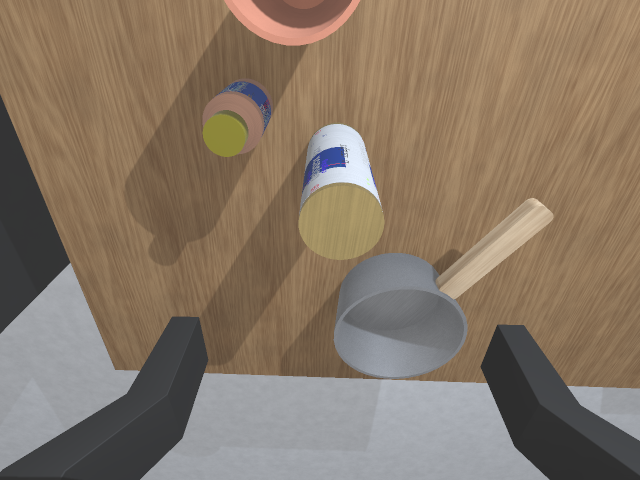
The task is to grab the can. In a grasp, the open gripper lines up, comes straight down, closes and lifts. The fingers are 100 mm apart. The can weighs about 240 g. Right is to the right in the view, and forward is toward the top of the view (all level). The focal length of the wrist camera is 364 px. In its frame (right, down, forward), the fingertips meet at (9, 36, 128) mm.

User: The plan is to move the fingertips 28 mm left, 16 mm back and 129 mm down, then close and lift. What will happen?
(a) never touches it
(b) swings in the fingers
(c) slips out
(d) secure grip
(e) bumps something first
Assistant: e

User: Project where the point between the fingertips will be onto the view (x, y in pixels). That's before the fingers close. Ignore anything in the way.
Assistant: (295, 209)

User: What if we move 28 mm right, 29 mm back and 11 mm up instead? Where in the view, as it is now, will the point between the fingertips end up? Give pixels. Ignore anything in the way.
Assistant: (421, 422)

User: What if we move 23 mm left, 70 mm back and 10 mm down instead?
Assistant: (291, 427)

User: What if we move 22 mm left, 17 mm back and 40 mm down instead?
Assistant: (293, 300)

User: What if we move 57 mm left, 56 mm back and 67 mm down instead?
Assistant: (240, 317)

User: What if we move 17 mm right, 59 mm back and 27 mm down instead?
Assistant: (372, 381)

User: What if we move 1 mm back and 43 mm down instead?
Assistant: (341, 271)
